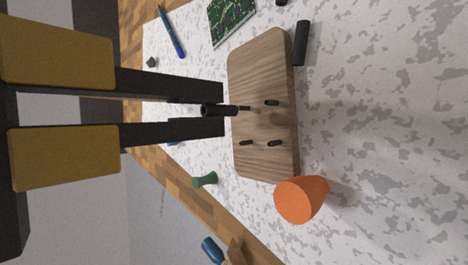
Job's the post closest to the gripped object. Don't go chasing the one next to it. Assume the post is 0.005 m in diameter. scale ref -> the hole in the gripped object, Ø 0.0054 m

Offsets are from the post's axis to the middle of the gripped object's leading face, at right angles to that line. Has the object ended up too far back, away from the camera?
No
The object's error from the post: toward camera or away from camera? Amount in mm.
Toward camera, 6 mm.
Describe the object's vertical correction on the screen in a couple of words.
Move it up
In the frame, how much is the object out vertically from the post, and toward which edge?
2 mm, toward the bottom edge
